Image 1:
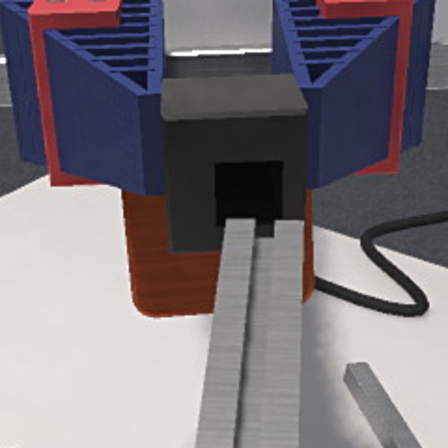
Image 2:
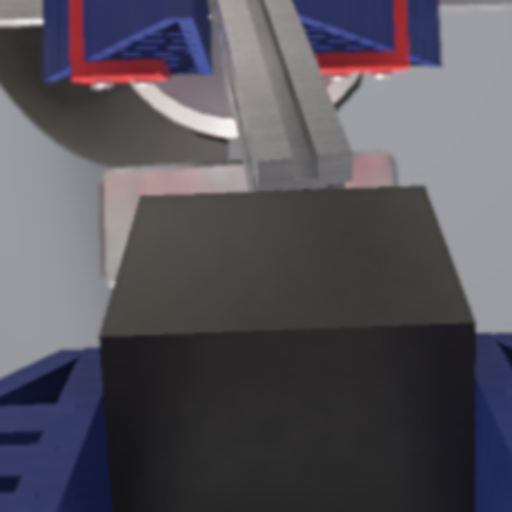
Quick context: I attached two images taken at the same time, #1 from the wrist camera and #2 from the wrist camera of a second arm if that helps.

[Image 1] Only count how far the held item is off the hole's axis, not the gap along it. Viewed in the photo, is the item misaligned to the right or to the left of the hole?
Right

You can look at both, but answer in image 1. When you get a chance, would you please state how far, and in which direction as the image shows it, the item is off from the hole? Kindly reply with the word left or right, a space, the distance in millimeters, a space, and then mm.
right 1 mm

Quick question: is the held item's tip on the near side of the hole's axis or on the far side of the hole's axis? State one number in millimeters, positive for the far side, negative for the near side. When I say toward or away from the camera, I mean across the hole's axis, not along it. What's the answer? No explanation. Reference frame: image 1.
-2

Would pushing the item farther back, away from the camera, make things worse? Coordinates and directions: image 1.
No

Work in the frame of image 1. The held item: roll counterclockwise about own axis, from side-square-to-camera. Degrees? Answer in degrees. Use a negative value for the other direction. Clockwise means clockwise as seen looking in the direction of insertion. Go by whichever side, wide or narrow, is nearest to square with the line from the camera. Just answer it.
+3

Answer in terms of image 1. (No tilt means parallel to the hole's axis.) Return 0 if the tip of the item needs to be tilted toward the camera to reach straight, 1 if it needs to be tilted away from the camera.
1

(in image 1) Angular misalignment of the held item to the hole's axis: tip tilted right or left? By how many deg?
9 degrees right
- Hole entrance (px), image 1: (248, 194)
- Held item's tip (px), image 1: (264, 251)
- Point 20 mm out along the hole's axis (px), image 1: (259, 247)
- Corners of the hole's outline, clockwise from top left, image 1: (214, 163), (283, 160), (282, 224), (215, 227)
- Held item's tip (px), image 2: (305, 197)
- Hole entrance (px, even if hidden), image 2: (311, 301)
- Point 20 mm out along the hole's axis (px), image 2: (303, 201)
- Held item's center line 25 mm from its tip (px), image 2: (272, 86)
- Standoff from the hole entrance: 25 mm
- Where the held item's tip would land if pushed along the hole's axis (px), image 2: (316, 320)
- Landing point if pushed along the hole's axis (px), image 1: (251, 183)

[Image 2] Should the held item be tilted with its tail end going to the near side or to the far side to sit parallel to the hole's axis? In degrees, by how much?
11 degrees to the far side

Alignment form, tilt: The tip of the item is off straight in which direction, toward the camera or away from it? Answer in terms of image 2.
The tip is off straight by 11° away from the camera.

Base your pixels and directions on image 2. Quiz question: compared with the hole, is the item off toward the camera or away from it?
Away from it

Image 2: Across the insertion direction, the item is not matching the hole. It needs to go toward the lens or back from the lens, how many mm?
Toward the lens, 2 mm.
